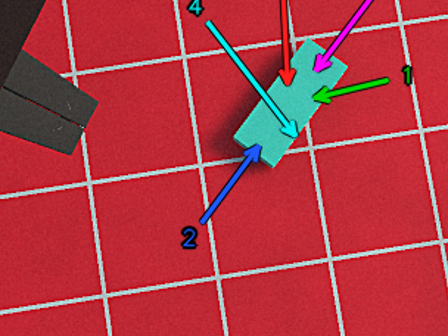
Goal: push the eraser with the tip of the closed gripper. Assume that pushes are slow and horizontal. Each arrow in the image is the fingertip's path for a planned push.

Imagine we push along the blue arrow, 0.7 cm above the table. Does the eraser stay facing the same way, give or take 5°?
Yes.
